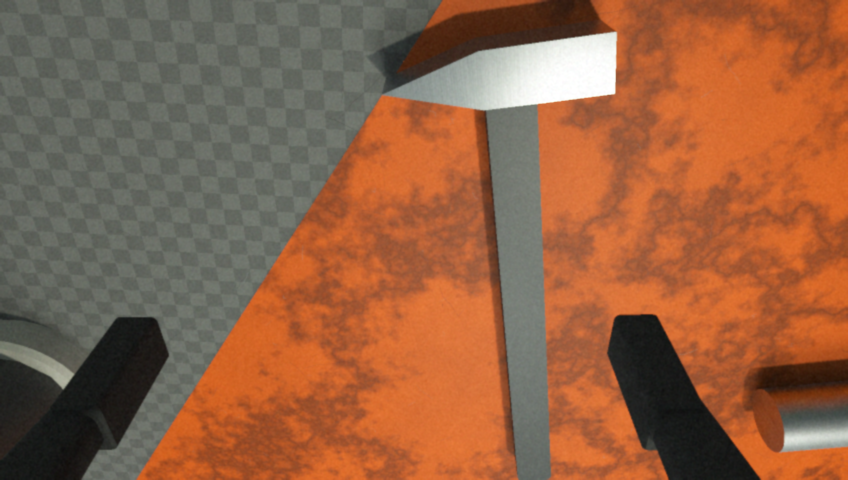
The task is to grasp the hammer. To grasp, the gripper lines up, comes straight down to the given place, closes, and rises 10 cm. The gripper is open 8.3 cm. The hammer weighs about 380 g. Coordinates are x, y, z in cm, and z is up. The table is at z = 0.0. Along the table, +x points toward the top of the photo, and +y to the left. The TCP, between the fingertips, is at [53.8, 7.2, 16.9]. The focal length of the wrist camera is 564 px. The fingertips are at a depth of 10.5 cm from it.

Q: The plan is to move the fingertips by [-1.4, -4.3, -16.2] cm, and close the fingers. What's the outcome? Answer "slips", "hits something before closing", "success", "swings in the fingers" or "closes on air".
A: success

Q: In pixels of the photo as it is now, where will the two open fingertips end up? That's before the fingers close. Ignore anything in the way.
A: [416, 116] and [604, 113]
